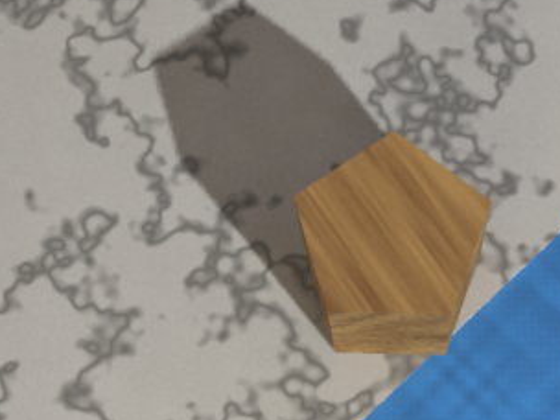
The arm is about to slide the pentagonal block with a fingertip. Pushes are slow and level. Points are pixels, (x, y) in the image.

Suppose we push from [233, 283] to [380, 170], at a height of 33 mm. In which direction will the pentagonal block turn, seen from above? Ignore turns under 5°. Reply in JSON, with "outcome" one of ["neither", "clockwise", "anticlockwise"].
{"outcome": "clockwise"}

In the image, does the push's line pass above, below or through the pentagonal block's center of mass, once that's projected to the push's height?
Above it

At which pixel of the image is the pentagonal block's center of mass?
[391, 256]

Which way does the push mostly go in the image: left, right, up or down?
right
